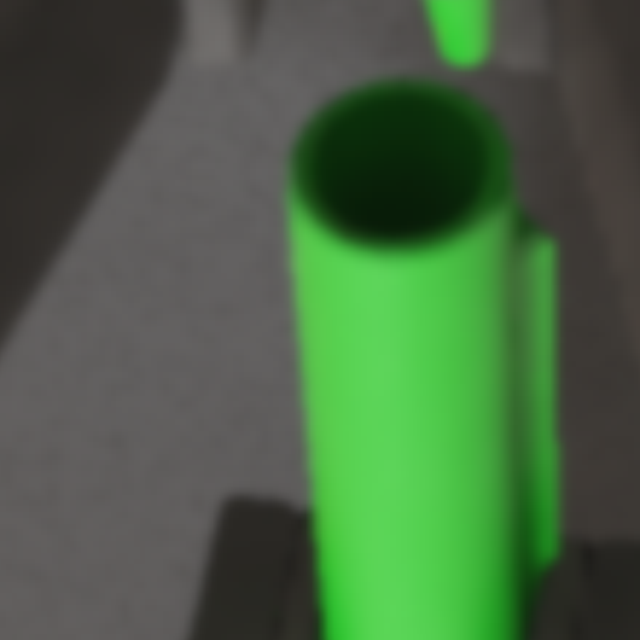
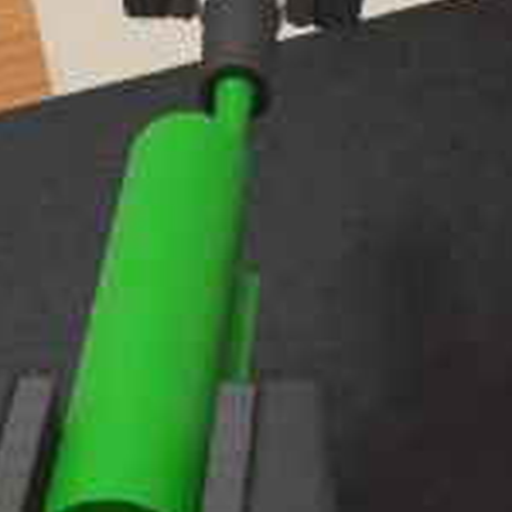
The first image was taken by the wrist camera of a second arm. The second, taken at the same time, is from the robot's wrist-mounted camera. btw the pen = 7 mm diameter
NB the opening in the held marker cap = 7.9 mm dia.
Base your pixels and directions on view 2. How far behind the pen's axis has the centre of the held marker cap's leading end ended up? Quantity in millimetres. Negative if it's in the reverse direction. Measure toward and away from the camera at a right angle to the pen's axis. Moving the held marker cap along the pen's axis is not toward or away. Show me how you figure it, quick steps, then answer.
View 2: leading end at [190, 165], pen at [230, 155]
View 1: leading end at [399, 163], pen at [465, 42]
Let g be the gap along the axis, d the offset away from view 2's camera, and s the offset to the right in view 2
s ≈ -3.1 mm
In view 2 it looks 1.0 mm out along the axis: 0.59 g + 0.81 d + 0.01 s = 1.0
In view 1 it looks 4.7 mm out along the axis: 0.54 g - 0.83 d + 0.13 s = 4.7
Solving: g = 5.4 mm, d = -2.6 mm
Answer: -2.6
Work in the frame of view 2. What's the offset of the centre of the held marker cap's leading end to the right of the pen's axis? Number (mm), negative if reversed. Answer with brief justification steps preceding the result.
Leading end at [190, 165], pen at [230, 155]
Gap along the axis ≈ 5.4 mm
Pushed straight on, it lands at [194, 126]
Its miss has a component of 37.7 px to the left
Scale that way ≈ 12.08 px/mm
Offset = 37.7 / 12.08 = 3.1 mm
Answer: -3.1
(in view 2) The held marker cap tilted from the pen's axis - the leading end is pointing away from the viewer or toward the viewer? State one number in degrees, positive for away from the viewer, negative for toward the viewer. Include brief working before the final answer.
If it were straight, the held marker cap would be seen about 37° from end-on
It's seen about 30° from end-on
Its back end leans 37 - 30 = 7° toward the viewer, so its leading end points away from the viewer
Answer: 7
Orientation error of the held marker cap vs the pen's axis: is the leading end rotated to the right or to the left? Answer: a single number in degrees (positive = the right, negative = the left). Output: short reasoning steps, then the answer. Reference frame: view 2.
Leading end at [190, 165]
30 mm back along its center line: [149, 384]
If it were straight, that would be at [164, 423]
The difference has a component of 18.1 px to the left
At about 14.57 px/mm, that's 18.1 / 14.57 = 1.2 mm
Its back end leans asin(1.2 / 30) = 2° that way, so its leading end points to the right
Answer: 2
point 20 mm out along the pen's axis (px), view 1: [494, 273]
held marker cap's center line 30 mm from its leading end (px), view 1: [419, 540]
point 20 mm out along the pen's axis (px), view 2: [217, 312]
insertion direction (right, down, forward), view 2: [0.05, -0.65, 0.76]
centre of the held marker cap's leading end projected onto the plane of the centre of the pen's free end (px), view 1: [389, 98]
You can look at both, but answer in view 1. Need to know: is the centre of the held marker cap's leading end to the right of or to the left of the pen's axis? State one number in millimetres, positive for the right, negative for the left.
-3.5
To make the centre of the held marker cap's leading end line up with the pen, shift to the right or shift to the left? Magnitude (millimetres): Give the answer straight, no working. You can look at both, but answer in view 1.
right, 3.5 mm
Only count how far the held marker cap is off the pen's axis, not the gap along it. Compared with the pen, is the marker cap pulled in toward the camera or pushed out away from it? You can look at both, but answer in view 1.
Pulled in
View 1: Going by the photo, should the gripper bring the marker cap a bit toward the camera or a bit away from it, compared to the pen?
A bit away from the camera, 2.1 mm.
